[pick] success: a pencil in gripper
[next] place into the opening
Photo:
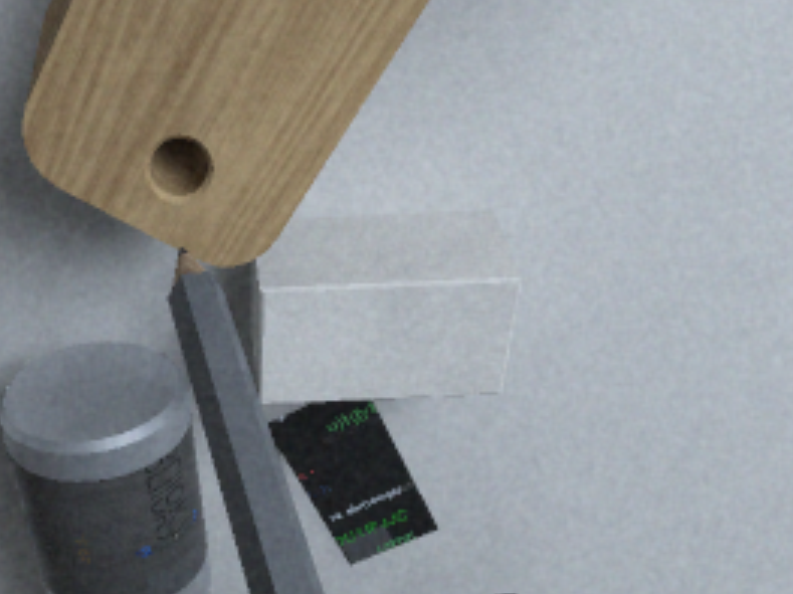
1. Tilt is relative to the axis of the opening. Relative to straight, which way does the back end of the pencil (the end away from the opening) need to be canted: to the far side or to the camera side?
Camera side
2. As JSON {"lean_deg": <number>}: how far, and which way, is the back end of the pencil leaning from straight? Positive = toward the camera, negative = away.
{"lean_deg": -5}
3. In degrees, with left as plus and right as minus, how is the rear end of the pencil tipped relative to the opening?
-9°
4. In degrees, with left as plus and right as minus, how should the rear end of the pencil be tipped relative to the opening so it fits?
+9°
